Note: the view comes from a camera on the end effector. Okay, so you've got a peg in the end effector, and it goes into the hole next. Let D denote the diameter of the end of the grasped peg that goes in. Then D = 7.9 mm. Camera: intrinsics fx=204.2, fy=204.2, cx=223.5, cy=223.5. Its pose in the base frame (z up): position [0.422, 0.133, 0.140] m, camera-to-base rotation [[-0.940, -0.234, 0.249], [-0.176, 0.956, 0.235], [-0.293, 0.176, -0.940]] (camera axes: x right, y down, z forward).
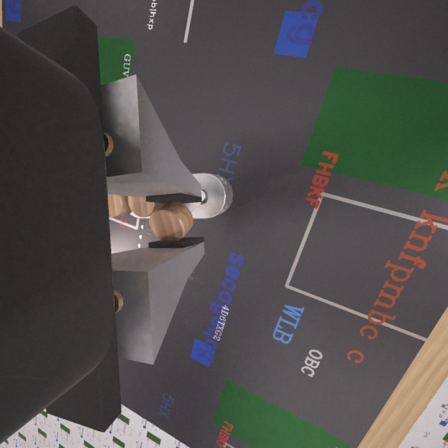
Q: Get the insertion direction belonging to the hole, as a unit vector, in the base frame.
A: [0.00, 0.00, -1.00]
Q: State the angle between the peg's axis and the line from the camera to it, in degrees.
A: 30.4 deg
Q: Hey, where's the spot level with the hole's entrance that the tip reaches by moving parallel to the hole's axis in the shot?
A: [200, 195]
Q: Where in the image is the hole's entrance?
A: [201, 196]
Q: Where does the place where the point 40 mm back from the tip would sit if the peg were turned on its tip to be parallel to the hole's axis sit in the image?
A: [162, 199]
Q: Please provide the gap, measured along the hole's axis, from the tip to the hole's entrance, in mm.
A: 2 mm
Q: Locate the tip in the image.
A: [199, 195]
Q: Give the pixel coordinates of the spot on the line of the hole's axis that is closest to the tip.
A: [199, 197]
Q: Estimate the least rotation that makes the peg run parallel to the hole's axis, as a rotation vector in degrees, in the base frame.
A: [18, 4, 0]
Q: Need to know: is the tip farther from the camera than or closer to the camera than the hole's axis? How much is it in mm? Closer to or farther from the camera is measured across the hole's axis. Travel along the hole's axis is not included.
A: 0 mm
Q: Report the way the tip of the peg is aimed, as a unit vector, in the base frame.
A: [0.08, -0.30, -0.95]
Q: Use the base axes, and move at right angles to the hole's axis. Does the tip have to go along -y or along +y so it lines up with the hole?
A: +y
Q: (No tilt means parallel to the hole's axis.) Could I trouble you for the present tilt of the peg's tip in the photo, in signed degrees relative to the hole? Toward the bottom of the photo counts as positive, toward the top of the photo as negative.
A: -18.0°
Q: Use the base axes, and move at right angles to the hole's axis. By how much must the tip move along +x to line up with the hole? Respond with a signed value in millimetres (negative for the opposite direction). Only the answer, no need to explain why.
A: 0
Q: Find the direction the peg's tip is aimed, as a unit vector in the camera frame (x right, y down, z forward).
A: [0.26, -0.47, 0.84]
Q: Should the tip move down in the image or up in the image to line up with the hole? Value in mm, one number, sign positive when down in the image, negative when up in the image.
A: 1
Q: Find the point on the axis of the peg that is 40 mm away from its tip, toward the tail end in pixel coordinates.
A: [167, 226]
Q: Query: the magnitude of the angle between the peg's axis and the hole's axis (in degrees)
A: 18.1 deg
